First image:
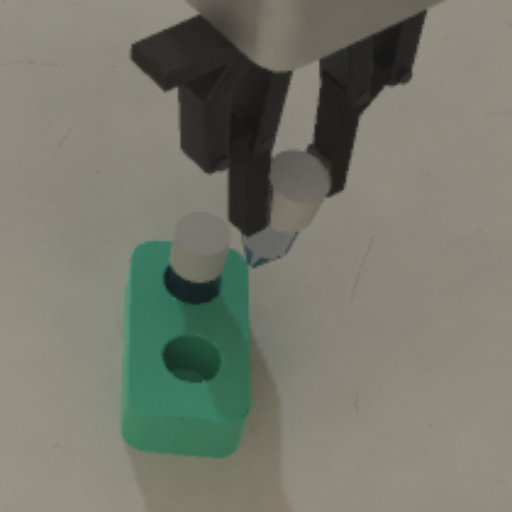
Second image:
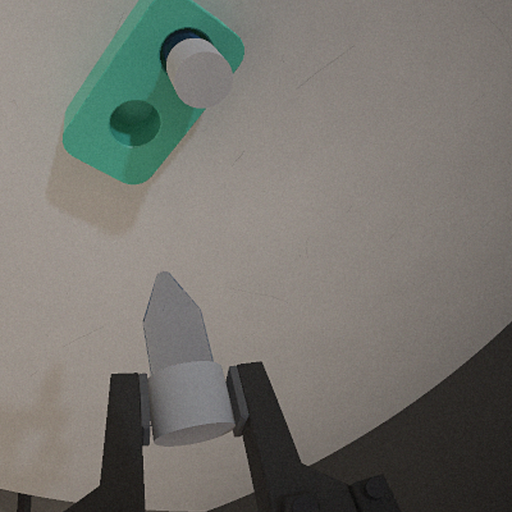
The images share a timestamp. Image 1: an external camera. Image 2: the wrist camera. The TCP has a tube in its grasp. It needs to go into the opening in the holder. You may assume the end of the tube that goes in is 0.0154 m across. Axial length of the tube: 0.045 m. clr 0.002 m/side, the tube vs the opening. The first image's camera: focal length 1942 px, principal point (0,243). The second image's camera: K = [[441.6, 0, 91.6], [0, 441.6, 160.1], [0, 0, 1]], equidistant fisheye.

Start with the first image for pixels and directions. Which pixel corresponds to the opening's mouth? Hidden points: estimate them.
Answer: (192,357)

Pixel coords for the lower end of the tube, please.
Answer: (252,262)

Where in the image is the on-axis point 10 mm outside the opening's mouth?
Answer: (196,339)

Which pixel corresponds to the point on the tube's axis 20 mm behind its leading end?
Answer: (272,225)

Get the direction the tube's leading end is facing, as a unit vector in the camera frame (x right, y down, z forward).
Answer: [-0.18, 0.54, 0.82]

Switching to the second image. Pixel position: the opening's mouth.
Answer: (135,124)

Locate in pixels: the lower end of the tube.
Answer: (163,275)

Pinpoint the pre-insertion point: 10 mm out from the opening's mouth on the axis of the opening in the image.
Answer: (138,137)

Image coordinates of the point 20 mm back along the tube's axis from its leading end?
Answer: (176,339)

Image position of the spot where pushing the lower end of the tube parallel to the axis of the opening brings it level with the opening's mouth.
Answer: (140,155)

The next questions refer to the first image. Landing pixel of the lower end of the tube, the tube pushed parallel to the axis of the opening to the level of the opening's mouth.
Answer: (220,385)

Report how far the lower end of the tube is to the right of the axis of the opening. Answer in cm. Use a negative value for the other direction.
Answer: 1.11

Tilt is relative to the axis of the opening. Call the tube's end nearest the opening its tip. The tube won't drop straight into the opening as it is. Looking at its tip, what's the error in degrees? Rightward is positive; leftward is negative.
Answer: -8°

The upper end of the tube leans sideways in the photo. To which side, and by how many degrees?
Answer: Right, 8°

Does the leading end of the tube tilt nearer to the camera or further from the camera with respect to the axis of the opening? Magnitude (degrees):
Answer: 4 deg further

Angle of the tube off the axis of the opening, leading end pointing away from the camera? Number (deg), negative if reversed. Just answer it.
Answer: 4

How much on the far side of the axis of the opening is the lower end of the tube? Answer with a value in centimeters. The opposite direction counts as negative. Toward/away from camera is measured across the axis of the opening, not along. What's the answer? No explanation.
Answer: -0.81

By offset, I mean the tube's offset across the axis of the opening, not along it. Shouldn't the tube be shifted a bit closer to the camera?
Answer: No

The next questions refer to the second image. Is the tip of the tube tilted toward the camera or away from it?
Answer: toward

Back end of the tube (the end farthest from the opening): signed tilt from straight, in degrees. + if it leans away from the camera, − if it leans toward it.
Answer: 9°
